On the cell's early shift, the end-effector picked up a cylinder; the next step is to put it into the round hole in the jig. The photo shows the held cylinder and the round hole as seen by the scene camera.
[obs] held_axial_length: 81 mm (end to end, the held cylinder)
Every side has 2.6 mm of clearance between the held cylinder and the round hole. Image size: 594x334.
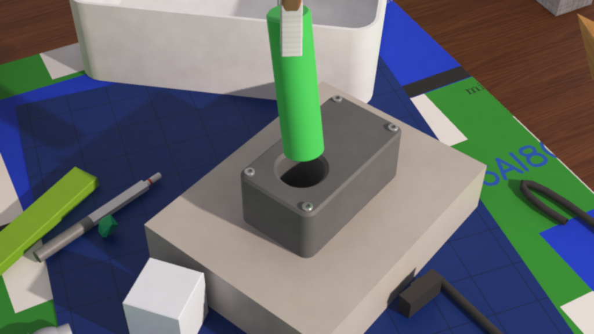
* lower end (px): (303, 151)
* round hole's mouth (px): (301, 167)
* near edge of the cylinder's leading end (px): (303, 161)
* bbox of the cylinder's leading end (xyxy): [285, 141, 322, 161]
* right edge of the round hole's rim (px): (325, 168)
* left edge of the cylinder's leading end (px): (285, 153)
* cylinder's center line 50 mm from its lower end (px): (294, 69)
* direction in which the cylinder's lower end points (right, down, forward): [0.10, 0.82, 0.56]
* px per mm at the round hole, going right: 1.8
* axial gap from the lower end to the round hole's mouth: 18 mm
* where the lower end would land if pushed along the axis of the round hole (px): (303, 175)

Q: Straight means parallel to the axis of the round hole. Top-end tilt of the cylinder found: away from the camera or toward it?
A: The top end is tilted 11.2° away from the camera.

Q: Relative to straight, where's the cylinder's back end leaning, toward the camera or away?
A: It's leaning away from the camera.

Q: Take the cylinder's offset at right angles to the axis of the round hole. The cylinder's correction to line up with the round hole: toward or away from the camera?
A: Away

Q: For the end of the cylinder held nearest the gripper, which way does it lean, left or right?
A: left

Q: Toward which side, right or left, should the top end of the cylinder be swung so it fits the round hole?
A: right
